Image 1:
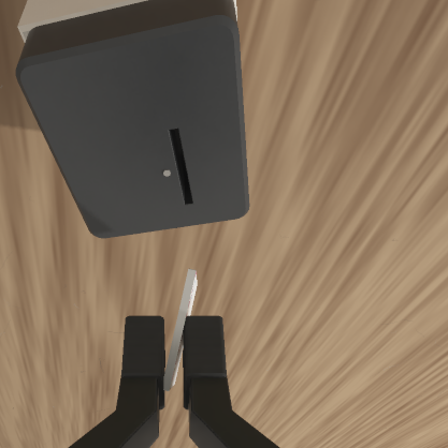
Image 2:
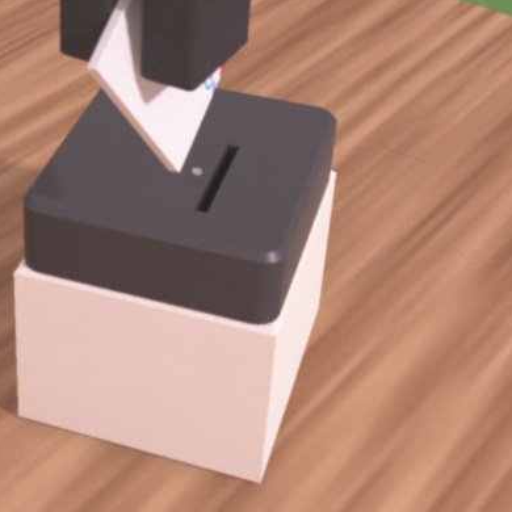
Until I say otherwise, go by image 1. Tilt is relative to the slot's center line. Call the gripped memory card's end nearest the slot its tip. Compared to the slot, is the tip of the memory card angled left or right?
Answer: Right.
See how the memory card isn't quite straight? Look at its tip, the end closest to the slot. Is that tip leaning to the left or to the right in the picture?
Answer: Right
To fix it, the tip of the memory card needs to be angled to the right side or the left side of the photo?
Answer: It needs to be angled to the left side.
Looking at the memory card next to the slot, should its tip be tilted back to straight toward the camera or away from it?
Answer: Its tip should be tilted back away from the camera.
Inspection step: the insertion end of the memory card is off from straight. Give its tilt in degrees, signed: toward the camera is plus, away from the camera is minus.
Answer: 31°
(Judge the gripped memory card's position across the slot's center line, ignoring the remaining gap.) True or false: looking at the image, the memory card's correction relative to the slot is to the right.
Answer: False
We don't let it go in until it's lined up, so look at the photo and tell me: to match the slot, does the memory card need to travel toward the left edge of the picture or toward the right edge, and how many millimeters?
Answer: Toward the left edge, 2.5 mm
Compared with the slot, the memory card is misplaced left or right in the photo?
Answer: Right
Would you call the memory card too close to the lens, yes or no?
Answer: No
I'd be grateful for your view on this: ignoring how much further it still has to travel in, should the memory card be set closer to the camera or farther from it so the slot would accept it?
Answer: closer
